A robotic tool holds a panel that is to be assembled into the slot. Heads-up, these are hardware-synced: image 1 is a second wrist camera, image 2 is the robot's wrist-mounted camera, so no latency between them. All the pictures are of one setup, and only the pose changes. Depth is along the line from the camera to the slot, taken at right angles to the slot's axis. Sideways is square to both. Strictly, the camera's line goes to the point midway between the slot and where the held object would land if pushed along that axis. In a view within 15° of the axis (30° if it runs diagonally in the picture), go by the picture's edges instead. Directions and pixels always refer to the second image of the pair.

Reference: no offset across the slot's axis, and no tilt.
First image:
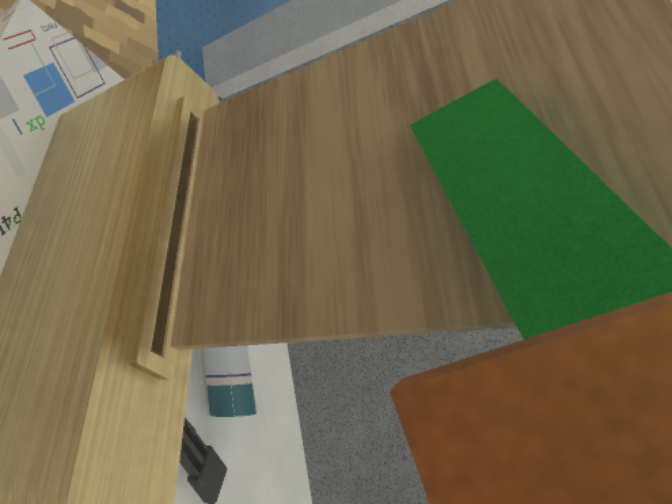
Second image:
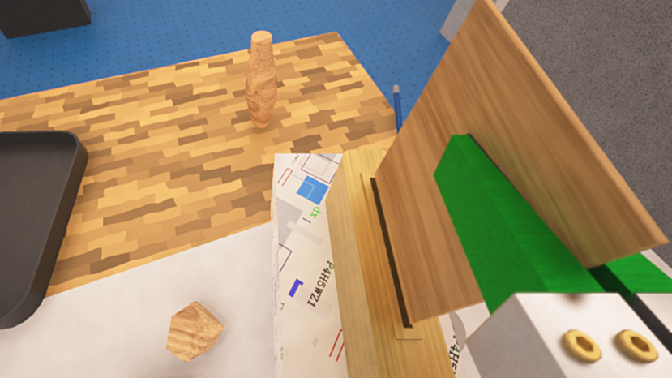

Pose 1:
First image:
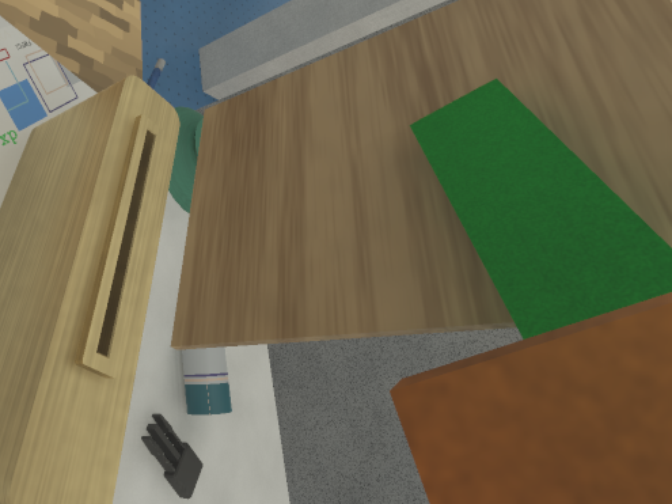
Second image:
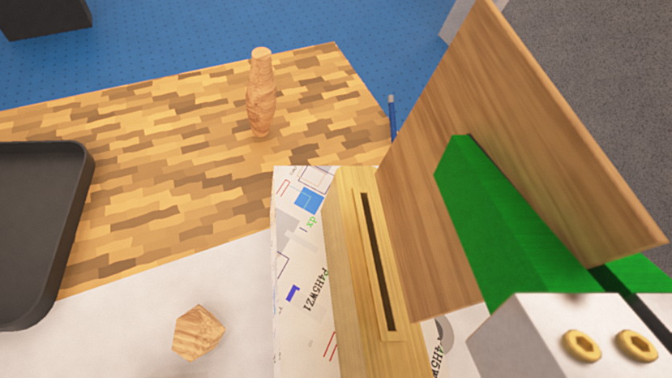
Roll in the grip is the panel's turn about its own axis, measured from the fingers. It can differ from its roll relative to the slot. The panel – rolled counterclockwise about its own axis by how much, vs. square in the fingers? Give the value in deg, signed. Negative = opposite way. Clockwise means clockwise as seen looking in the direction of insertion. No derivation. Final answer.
0

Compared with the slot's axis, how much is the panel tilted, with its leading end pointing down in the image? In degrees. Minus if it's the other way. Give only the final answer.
0

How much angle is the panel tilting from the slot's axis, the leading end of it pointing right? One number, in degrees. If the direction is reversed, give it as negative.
0

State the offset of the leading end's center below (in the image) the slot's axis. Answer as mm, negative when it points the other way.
0.6
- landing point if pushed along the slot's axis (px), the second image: [376, 254]
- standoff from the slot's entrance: 22.8 mm

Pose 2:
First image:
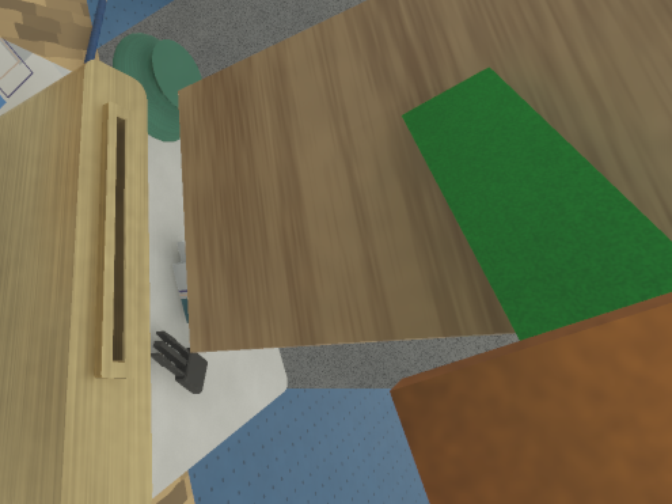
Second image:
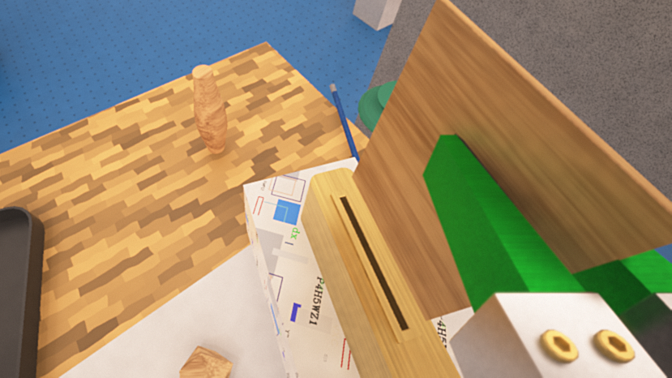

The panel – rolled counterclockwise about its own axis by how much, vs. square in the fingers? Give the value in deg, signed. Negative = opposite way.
16

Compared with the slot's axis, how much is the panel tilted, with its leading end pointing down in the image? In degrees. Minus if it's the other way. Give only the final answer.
0

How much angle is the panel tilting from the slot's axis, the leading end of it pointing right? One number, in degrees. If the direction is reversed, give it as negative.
0

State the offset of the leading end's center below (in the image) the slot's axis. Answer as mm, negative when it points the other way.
-0.1
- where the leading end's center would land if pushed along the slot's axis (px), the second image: [370, 255]
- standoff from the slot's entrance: 24.4 mm

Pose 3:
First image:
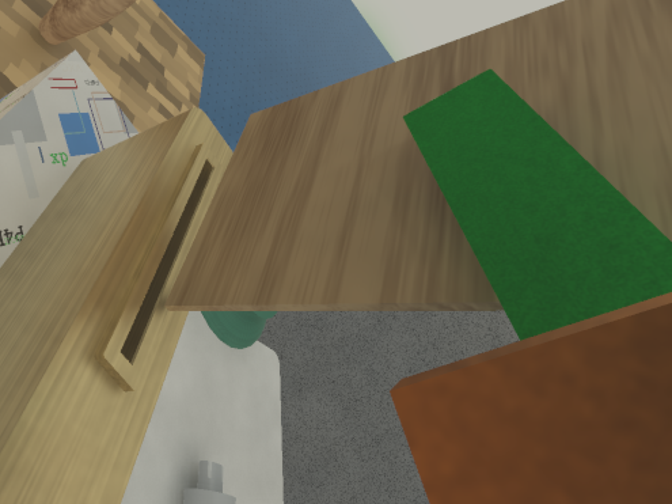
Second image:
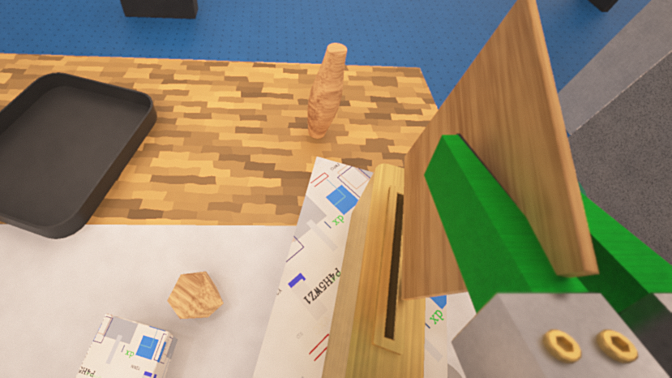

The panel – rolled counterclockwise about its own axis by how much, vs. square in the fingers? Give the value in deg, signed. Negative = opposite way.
-13

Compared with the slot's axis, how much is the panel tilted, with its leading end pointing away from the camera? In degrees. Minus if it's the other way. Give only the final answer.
11

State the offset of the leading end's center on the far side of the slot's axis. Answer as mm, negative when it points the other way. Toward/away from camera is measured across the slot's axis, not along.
12.7
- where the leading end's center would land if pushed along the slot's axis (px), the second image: [399, 228]
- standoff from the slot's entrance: 7.6 mm

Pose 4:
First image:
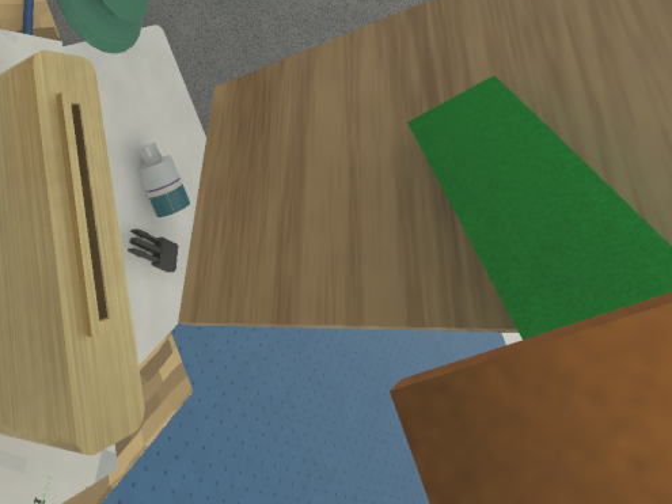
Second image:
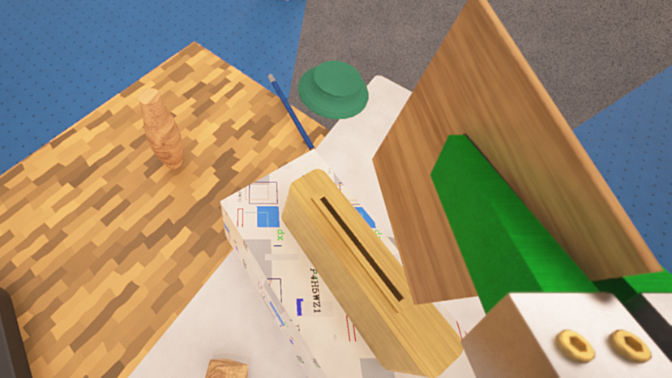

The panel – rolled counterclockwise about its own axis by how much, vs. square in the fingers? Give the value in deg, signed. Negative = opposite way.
5

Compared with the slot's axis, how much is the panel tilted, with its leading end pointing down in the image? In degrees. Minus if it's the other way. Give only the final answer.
-3

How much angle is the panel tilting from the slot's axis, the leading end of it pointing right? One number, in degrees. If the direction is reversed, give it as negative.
4

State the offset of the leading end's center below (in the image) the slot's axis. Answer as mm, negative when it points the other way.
2.1
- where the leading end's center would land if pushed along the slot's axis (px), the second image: [362, 248]
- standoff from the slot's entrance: 44.3 mm
